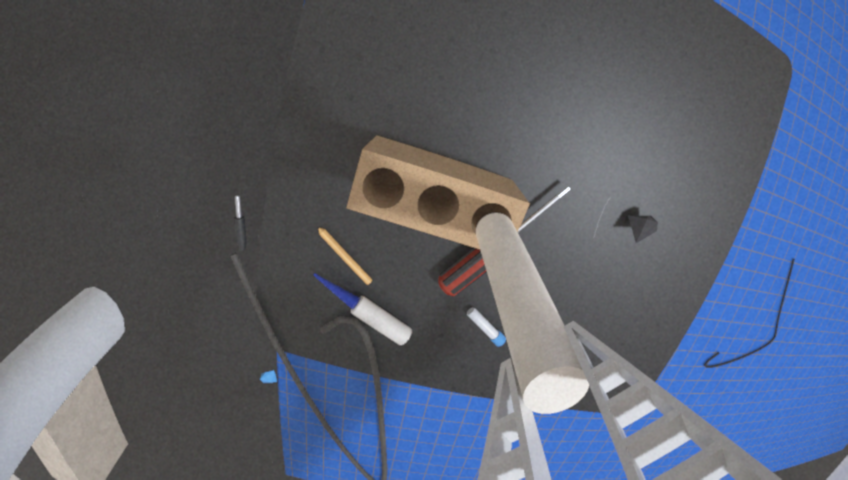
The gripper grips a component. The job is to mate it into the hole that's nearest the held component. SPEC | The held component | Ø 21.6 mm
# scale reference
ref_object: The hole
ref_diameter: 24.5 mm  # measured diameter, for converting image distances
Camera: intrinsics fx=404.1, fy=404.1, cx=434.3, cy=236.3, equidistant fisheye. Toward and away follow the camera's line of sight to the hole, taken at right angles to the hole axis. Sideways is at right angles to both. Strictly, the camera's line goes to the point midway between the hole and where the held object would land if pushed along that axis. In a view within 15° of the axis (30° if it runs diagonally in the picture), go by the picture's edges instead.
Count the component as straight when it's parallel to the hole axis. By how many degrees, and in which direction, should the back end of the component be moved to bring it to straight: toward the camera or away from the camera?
4°, toward the camera

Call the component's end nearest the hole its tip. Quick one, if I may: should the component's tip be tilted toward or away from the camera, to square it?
Away

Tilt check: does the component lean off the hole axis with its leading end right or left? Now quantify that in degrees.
1 deg left

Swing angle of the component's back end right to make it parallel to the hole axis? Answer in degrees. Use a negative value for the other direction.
-1
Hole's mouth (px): [491, 222]
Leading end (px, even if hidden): [494, 230]
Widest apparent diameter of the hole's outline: 41 px
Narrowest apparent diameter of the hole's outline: 38 px
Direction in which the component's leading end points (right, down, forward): [-0.04, -0.43, 0.90]
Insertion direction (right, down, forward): [0.00, -0.38, 0.93]
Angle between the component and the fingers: 4 deg
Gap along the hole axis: 14.7 mm
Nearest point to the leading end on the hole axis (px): [495, 231]
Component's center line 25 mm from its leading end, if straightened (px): [501, 248]
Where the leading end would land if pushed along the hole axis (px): [491, 221]
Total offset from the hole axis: 0.7 mm
